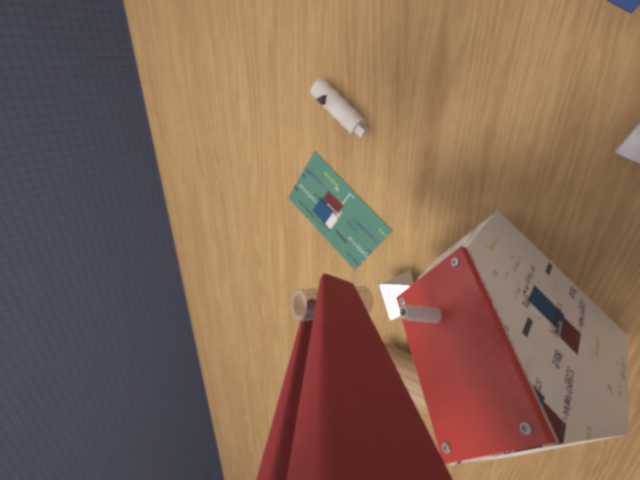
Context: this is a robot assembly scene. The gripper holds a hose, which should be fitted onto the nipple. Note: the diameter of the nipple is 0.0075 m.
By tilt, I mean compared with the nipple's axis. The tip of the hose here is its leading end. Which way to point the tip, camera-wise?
Toward the camera.
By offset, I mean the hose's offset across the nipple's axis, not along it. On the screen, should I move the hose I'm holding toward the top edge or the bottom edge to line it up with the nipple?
bottom
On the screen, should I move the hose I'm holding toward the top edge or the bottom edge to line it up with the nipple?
bottom
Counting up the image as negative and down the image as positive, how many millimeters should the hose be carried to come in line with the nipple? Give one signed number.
+3.4 mm
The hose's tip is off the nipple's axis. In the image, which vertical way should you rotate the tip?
Down
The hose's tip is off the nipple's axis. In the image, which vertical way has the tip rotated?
Up
